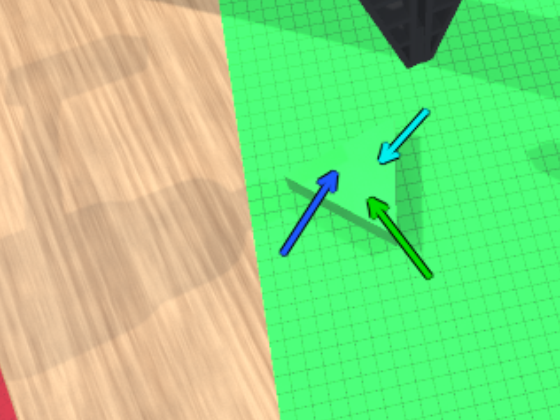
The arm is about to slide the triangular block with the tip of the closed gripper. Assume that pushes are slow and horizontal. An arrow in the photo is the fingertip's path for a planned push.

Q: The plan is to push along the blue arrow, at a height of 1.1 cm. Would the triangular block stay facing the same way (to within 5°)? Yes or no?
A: No
